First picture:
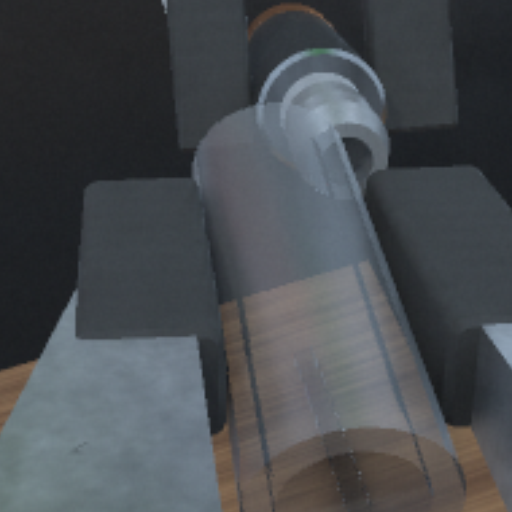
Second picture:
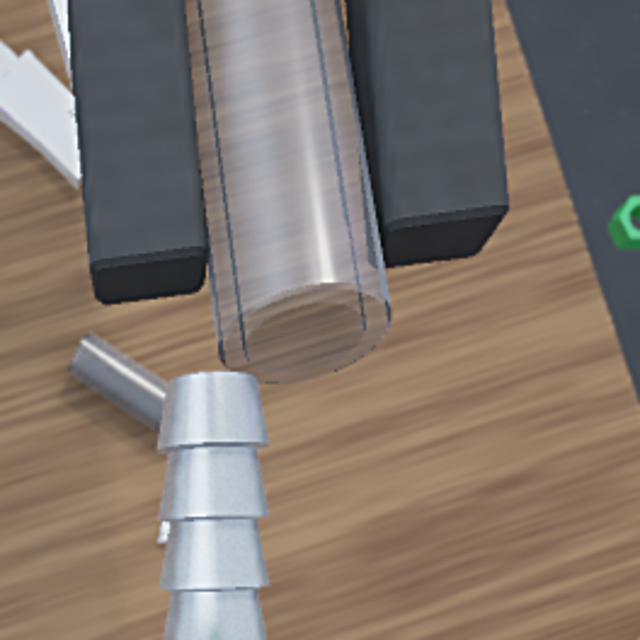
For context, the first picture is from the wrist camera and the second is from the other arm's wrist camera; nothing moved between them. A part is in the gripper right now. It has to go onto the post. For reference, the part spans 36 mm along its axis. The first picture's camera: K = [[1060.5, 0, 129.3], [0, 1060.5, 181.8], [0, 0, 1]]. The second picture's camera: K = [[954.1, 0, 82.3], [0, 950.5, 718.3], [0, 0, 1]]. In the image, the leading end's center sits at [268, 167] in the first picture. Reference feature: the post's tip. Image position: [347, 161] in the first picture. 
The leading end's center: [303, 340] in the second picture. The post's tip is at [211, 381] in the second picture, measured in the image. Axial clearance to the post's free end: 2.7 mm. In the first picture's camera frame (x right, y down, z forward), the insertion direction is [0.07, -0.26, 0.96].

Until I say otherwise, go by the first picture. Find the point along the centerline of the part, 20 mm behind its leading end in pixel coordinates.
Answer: [306, 320]
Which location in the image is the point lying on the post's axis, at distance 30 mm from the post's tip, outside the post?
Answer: [408, 276]
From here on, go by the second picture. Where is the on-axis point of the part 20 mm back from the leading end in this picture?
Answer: [272, 123]
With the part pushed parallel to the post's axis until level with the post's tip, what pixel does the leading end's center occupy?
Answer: [303, 375]
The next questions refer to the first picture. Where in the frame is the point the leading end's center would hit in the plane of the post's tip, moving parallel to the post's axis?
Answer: [266, 160]
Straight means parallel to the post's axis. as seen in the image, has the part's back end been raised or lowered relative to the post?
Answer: it's been lowered.
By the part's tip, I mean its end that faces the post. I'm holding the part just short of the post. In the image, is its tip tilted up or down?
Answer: Up
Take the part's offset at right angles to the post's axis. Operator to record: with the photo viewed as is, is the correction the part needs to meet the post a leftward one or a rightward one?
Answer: Rightward
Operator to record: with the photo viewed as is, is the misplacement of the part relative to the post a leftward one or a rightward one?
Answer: Leftward
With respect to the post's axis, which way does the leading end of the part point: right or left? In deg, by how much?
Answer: 6° left
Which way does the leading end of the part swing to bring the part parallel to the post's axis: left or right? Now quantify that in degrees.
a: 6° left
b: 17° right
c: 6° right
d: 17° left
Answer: c
